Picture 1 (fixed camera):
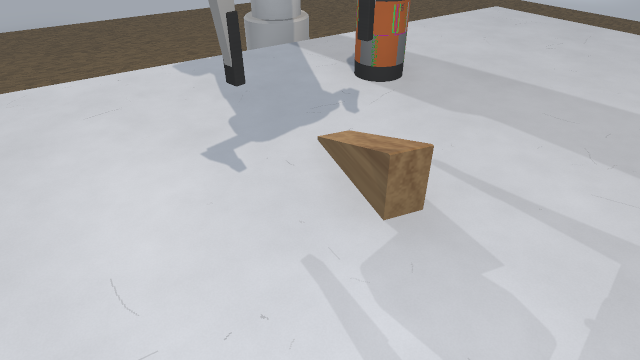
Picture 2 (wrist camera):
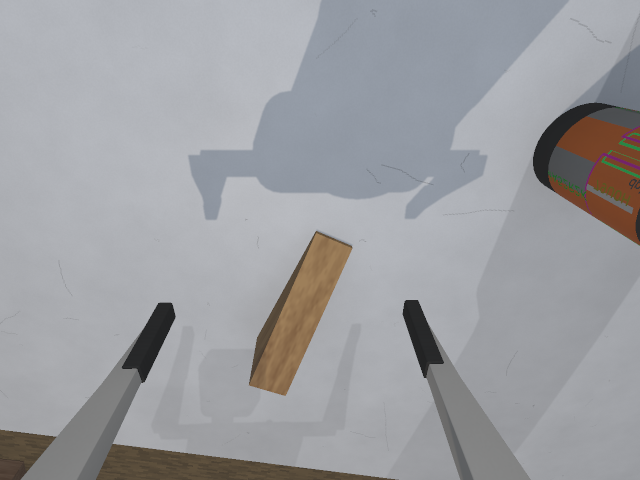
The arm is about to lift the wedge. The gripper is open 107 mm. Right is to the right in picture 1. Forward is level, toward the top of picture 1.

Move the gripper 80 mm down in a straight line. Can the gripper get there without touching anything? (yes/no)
no
